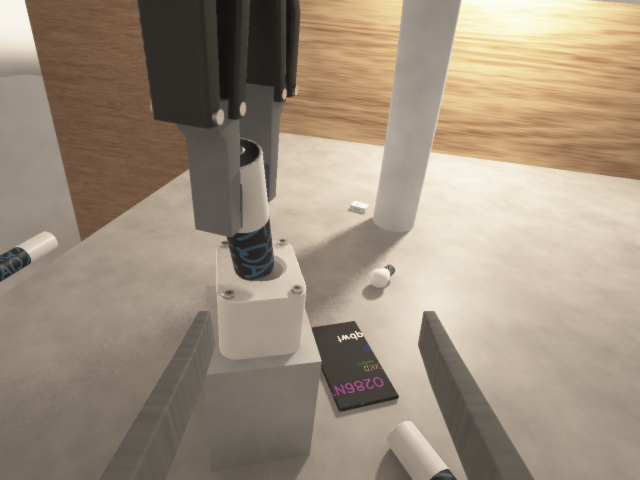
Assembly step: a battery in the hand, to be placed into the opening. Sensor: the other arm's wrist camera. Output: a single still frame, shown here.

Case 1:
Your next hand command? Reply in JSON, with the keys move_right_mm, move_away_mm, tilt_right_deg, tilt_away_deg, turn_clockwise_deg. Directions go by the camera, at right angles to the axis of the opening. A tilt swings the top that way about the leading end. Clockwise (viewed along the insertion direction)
{"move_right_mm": 3.9, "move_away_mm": 8.8, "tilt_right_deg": 6, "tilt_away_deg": 18, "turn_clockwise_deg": 0}

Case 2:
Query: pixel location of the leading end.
[254, 265]

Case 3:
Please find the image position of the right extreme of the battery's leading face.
[274, 263]

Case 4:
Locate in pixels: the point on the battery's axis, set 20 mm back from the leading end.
[249, 239]

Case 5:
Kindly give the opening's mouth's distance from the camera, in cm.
21.8 cm

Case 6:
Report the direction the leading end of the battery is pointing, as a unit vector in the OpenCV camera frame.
[-0.01, 0.68, 0.73]

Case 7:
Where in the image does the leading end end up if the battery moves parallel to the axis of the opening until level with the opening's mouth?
[254, 275]

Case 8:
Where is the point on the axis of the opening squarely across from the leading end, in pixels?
[261, 256]

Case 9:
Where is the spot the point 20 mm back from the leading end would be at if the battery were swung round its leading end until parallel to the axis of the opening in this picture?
[254, 231]
